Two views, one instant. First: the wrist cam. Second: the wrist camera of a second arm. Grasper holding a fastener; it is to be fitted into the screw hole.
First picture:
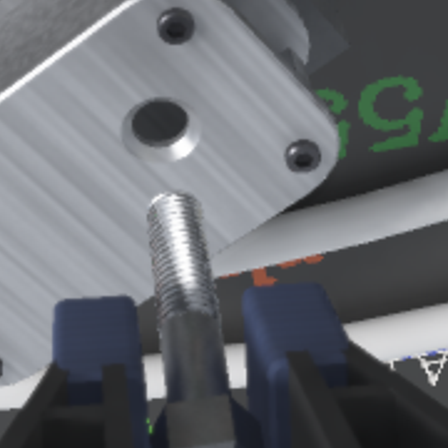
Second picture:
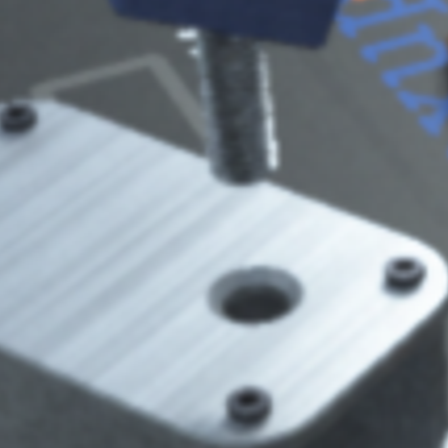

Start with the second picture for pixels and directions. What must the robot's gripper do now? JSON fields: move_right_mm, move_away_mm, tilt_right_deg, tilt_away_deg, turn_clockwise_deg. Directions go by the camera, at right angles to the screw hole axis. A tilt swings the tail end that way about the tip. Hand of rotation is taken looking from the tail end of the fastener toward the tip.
{"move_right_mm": 0.0, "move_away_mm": 0.3, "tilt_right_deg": 0, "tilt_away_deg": 0, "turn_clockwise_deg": 0}
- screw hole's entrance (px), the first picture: (161, 130)
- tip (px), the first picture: (174, 211)
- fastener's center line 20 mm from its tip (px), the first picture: (192, 347)
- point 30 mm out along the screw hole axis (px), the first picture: (185, 314)
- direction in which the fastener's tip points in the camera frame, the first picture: [-0.05, -0.54, 0.84]
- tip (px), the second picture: (242, 170)
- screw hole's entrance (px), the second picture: (255, 295)
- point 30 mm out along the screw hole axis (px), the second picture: (227, 16)
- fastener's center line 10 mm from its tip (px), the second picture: (233, 74)
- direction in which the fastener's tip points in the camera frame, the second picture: [0.04, 0.76, 0.65]
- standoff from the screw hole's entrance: 14 mm
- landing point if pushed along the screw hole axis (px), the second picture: (255, 296)
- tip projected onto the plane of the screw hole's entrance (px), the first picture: (163, 130)
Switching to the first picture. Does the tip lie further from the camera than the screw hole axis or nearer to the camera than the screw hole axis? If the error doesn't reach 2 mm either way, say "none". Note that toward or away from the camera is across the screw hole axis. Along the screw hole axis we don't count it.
none
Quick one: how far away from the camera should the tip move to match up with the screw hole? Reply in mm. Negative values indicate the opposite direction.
0
